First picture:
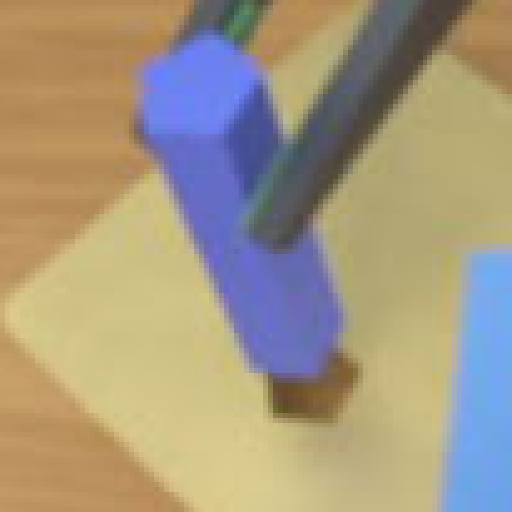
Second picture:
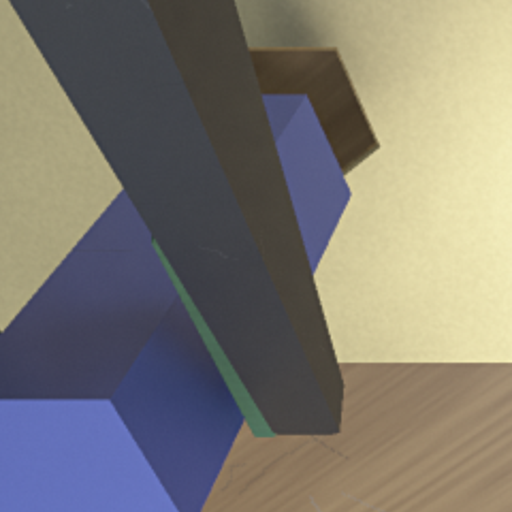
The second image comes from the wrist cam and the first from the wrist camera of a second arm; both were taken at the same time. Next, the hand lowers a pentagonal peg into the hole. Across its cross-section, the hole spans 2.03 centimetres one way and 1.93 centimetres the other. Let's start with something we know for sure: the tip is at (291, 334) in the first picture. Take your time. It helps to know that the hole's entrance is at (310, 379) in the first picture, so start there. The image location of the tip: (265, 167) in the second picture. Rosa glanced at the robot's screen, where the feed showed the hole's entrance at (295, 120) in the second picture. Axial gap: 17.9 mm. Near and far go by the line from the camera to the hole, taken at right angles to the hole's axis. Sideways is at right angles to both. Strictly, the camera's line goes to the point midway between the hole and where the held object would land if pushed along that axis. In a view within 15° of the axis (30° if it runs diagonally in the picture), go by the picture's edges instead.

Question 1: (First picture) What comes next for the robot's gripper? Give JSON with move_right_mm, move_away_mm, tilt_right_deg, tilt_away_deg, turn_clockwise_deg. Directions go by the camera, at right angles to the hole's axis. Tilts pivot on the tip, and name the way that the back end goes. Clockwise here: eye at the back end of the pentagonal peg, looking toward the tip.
{"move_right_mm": 0.1, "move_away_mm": 0.0, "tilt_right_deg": 0, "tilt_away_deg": 0, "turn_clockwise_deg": 0}
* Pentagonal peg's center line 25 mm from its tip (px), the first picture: (263, 264)
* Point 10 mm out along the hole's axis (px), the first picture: (300, 354)
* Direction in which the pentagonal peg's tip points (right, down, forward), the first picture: [0.01, 0.47, 0.88]
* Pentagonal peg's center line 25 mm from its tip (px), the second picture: (215, 247)
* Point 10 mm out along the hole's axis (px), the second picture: (279, 145)
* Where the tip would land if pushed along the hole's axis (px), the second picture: (295, 121)
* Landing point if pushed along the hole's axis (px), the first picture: (309, 379)
